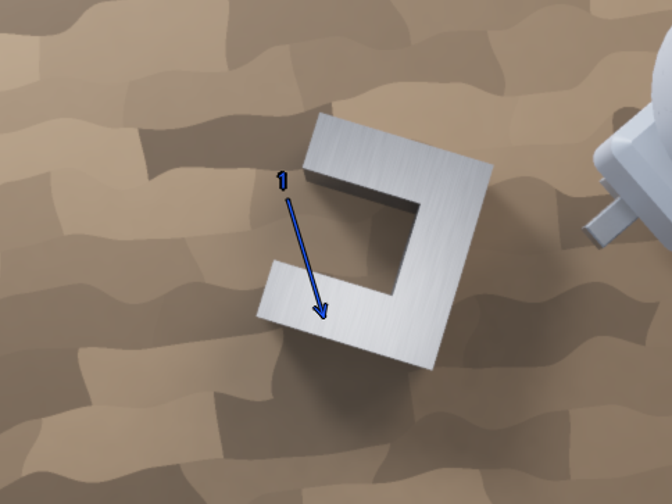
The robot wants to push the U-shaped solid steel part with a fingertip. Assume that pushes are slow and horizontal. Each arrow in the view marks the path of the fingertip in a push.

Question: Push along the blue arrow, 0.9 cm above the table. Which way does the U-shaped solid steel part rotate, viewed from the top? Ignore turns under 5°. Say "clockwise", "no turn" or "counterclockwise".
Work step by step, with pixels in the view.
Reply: The push goes from (287, 199) to (323, 316).
In the view, it goes mostly down.
The center of mass is at (386, 248).
The push's line passes left of the center of mass.
Pushing down, left of the center of mass, turns it counterclockwise.
Answer: counterclockwise
